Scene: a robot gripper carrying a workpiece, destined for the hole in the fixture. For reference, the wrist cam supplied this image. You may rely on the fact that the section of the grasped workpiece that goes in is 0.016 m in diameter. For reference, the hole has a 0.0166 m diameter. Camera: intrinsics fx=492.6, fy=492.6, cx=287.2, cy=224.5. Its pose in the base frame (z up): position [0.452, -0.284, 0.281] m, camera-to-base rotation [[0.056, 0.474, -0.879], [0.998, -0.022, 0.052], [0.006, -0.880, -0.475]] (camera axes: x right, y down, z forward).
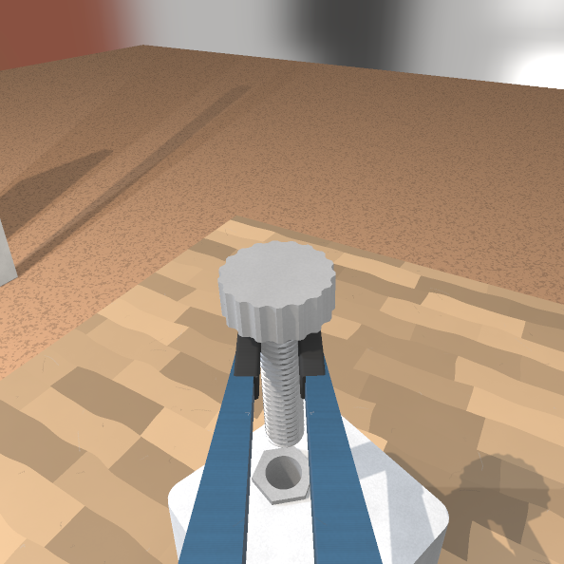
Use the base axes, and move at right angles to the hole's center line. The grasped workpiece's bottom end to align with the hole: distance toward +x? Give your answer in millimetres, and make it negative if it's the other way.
-6.4

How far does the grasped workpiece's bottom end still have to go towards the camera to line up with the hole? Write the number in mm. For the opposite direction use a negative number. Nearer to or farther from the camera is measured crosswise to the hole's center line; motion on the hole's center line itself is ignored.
-6.4

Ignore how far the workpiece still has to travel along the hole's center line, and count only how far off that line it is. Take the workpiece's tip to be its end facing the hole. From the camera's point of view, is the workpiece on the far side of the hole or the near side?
The near side

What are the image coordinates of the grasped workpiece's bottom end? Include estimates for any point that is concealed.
x=284, y=431

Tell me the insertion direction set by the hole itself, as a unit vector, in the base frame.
[0.00, 0.00, -1.00]

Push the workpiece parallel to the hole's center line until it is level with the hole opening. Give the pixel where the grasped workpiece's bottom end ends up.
x=284, y=485

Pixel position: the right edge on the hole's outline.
x=302, y=472

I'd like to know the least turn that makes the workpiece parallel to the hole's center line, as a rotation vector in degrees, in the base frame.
[-2, -1, 0]

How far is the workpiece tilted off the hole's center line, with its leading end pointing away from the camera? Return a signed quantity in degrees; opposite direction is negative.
+1

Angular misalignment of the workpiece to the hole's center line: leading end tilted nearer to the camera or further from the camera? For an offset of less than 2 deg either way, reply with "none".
none

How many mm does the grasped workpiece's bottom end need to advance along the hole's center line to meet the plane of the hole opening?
34.6 mm

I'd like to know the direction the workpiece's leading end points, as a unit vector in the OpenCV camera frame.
[0.03, 0.87, 0.49]

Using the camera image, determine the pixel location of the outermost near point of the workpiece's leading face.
x=284, y=447

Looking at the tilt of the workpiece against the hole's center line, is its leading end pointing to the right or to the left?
right

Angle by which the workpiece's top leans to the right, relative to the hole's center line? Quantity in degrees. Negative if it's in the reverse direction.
-2

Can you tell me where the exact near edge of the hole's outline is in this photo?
x=283, y=489
